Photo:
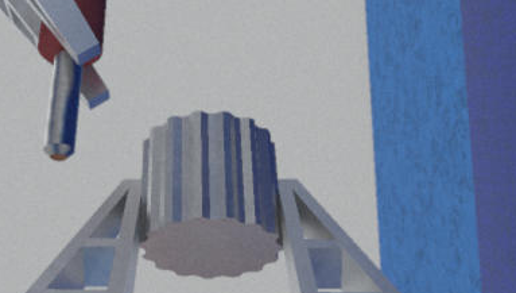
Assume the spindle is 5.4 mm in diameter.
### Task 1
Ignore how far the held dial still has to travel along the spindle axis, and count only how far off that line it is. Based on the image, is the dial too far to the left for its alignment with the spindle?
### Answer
No
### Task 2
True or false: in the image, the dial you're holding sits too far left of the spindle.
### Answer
False
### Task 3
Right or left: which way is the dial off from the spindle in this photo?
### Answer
It's off to the right.
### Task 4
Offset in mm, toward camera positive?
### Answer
7.7 mm
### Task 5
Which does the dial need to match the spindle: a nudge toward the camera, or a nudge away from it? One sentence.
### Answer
It needs a nudge away from the camera.
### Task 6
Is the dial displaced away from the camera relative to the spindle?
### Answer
No
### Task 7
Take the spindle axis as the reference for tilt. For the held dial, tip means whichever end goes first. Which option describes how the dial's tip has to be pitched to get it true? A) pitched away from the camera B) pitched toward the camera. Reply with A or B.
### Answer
B
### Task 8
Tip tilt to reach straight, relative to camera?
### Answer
3.5° toward the camera.
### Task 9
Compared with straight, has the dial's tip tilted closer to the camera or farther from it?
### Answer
Farther from the camera.
